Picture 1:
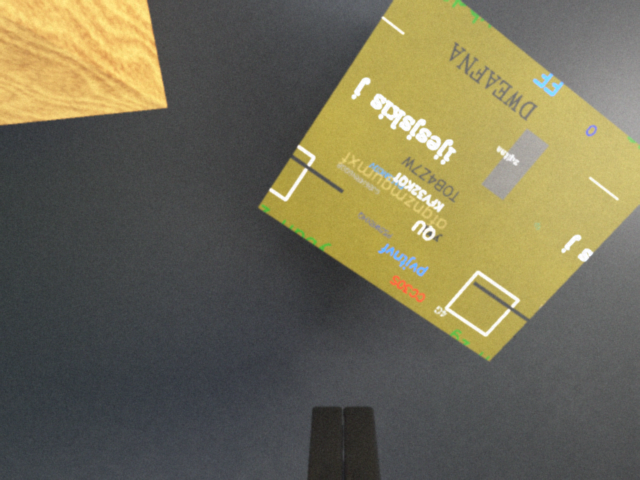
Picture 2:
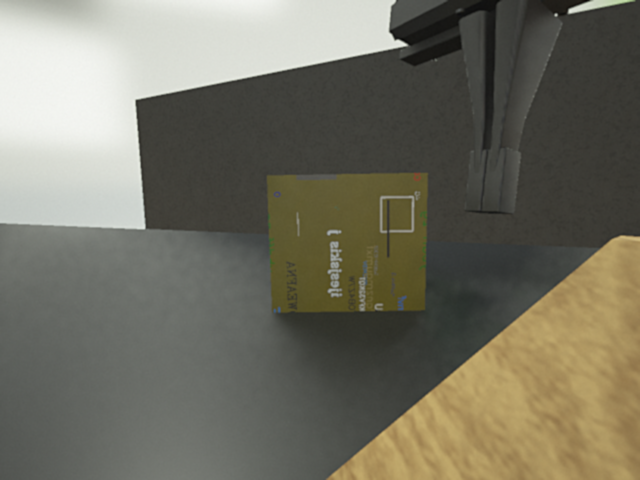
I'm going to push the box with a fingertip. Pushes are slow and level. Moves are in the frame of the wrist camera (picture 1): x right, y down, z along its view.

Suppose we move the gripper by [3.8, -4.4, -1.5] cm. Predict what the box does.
It slides, and turns counterclockwise by about 20° (seen from above).

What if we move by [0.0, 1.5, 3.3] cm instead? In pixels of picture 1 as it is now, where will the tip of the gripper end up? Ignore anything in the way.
[338, 425]
